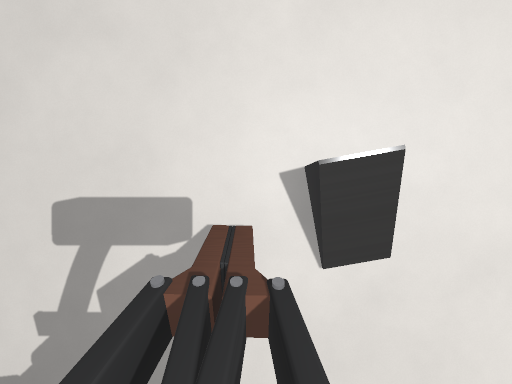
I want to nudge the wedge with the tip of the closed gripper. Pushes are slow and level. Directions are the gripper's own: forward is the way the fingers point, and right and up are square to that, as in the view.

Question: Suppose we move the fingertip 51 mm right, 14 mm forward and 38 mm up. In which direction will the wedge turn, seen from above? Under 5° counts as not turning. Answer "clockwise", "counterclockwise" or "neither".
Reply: clockwise
